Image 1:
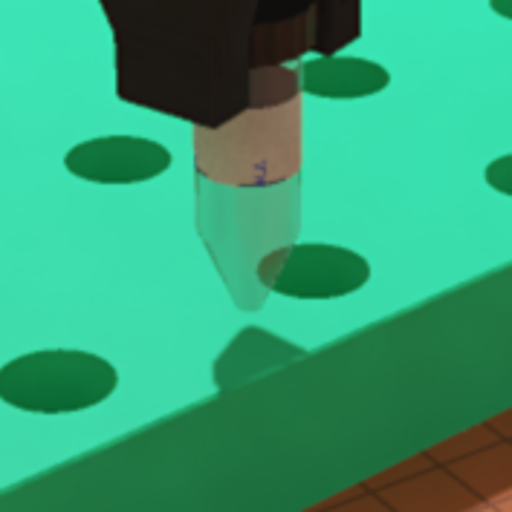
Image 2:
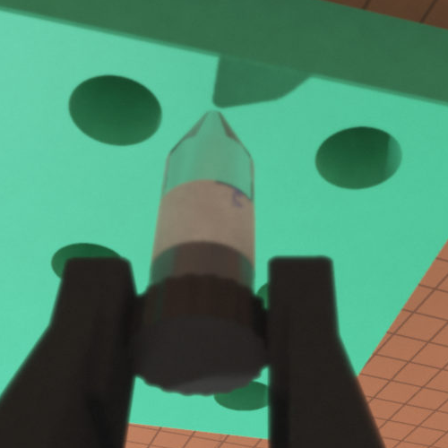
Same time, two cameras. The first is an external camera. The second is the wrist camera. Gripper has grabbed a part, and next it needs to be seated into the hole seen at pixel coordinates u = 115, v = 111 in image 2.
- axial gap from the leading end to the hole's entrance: 2.5 mm
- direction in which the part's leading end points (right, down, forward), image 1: [-0.06, 0.79, 0.61]
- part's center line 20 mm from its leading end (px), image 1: [247, 154]
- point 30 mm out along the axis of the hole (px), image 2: [74, 276]
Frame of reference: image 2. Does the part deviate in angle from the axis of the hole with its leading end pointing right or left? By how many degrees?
0°
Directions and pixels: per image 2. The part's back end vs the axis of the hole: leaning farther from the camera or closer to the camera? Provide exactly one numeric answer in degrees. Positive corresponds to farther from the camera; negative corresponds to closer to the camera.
-2
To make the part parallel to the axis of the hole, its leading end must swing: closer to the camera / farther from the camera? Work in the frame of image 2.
closer
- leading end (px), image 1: [249, 305]
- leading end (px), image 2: [213, 118]
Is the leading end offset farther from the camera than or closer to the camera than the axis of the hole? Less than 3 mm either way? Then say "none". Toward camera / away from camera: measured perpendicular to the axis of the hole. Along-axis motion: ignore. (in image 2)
closer
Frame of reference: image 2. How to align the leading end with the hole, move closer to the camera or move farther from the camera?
farther
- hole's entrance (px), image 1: [313, 270]
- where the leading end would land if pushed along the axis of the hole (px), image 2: [214, 107]
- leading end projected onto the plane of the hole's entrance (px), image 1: [249, 324]
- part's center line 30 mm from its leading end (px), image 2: [202, 284]
